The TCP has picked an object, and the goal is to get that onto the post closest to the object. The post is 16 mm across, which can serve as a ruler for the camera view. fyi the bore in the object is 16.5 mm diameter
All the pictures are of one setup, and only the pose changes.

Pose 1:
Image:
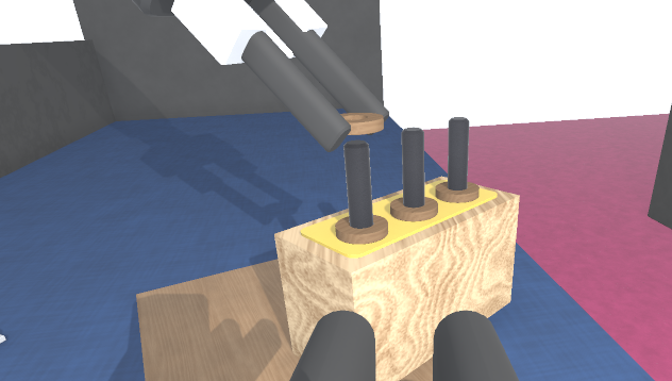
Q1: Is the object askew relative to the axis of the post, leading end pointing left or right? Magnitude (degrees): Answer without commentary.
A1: 0°
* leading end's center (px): (355, 129)
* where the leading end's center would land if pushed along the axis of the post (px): (356, 142)
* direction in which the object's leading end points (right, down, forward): [0.02, 0.90, 0.43]

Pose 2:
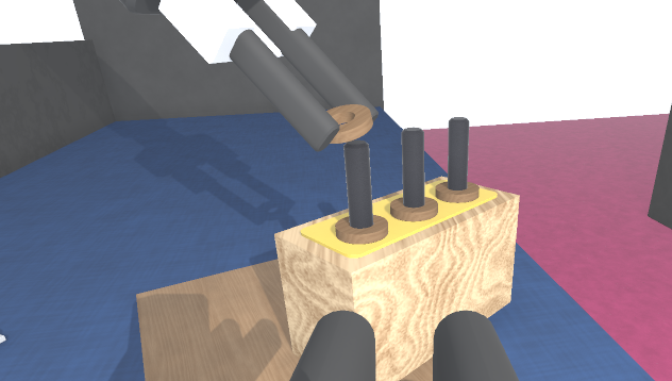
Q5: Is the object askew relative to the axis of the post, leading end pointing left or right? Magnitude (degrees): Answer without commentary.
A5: right, 10°
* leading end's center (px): (344, 128)
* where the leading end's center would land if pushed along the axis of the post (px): (345, 143)
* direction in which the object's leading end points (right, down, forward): [0.17, 0.73, 0.66]

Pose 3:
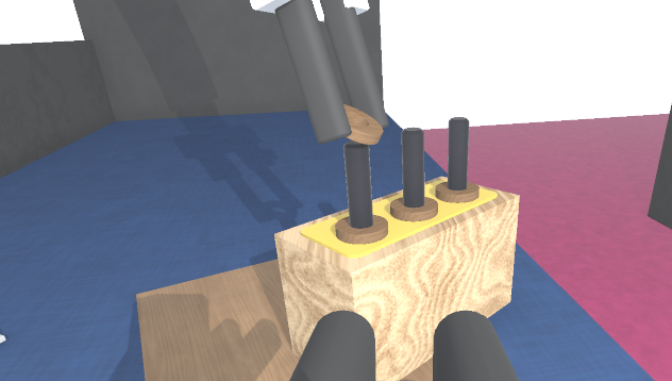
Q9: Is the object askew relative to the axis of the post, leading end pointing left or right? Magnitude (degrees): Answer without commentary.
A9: left, 27°
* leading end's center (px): (352, 128)
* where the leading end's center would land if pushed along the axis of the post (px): (353, 142)
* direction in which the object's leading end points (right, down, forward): [-0.44, 0.75, 0.49]

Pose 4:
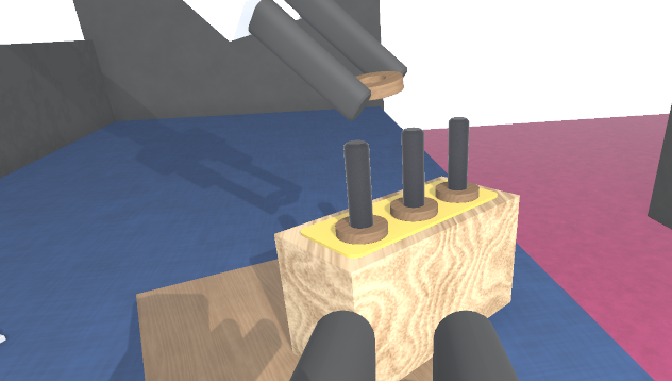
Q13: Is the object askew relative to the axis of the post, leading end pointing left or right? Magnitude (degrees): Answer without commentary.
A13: right, 7°
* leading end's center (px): (374, 91)
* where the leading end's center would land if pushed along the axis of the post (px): (376, 142)
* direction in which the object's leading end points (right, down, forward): [0.13, 0.83, 0.54]

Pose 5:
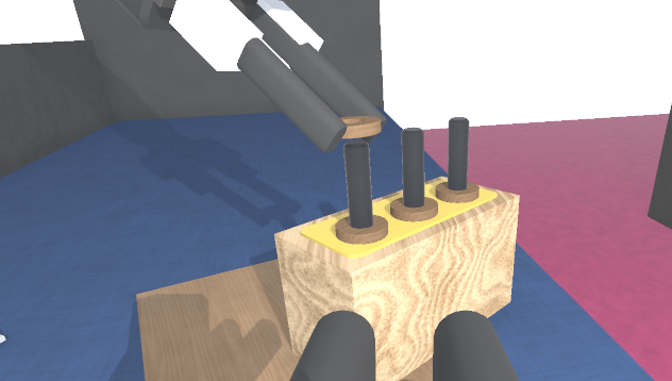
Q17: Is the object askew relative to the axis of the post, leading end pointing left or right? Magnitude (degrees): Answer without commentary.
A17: right, 2°
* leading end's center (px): (352, 132)
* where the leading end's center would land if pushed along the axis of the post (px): (352, 143)
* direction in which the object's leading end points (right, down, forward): [0.05, 0.91, 0.42]

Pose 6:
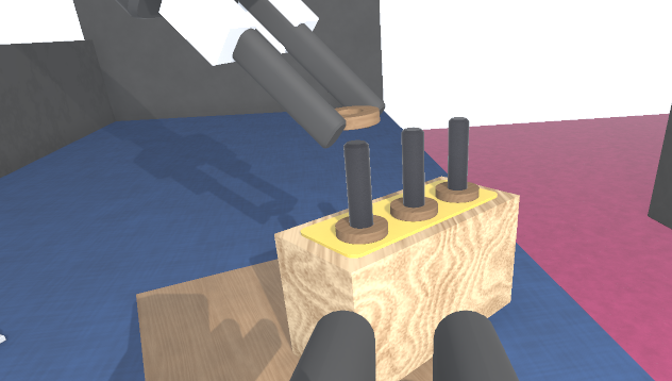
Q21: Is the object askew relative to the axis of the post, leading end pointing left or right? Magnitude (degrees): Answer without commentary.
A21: right, 3°
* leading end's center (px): (351, 123)
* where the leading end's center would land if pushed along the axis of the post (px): (352, 143)
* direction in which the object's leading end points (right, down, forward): [0.07, 0.89, 0.46]

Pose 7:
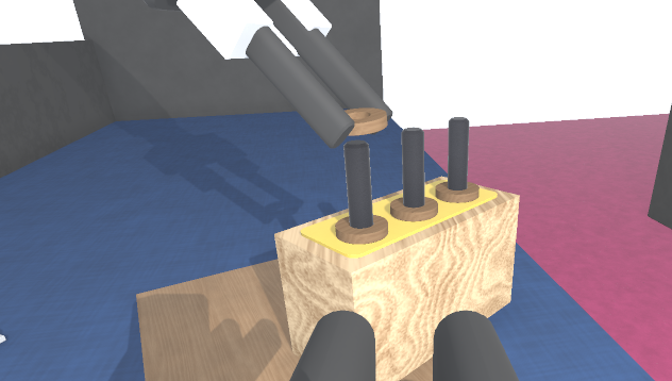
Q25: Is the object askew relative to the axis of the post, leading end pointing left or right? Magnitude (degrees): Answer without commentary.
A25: right, 3°
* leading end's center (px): (358, 127)
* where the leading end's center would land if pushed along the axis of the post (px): (359, 142)
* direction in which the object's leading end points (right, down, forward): [0.07, 0.86, 0.51]

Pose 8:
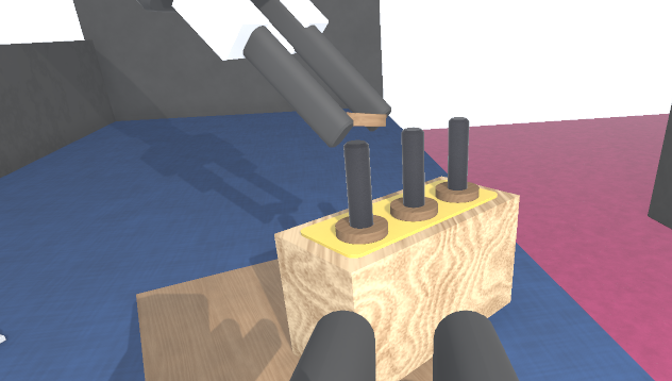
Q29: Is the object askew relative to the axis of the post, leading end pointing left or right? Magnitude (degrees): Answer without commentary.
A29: left, 5°
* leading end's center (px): (356, 125)
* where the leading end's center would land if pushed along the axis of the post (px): (357, 142)
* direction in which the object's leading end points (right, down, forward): [-0.05, 0.96, 0.28]
